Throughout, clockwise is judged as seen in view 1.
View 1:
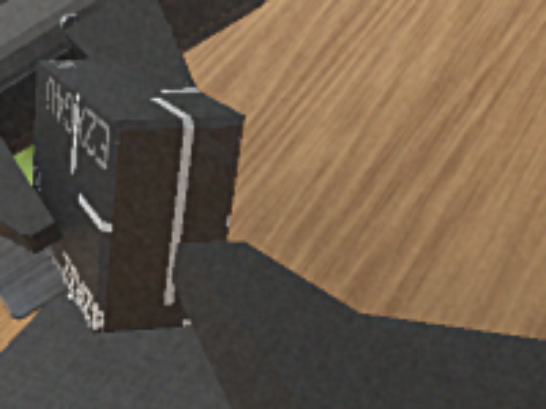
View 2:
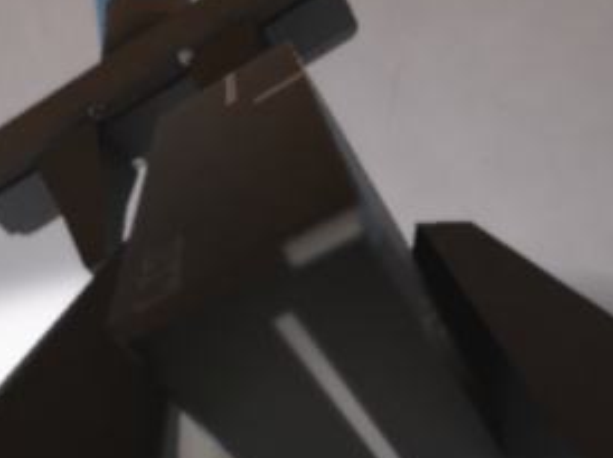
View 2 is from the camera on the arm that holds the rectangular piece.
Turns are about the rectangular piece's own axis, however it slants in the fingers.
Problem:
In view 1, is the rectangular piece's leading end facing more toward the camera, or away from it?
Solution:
Toward
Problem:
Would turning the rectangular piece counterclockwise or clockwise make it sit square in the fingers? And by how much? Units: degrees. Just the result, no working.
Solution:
31° counterclockwise
